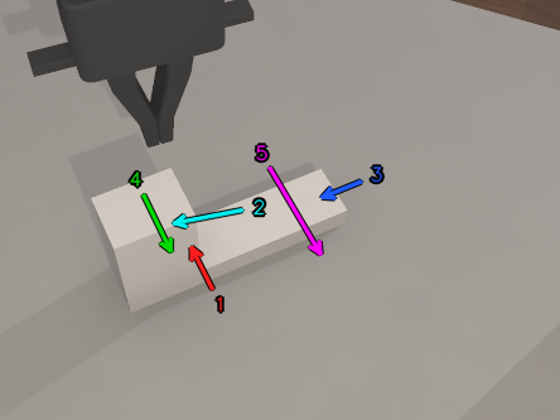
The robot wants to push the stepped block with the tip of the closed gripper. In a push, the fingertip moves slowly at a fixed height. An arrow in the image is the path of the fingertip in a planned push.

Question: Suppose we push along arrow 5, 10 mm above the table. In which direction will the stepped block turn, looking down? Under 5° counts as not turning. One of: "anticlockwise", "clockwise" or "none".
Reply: clockwise
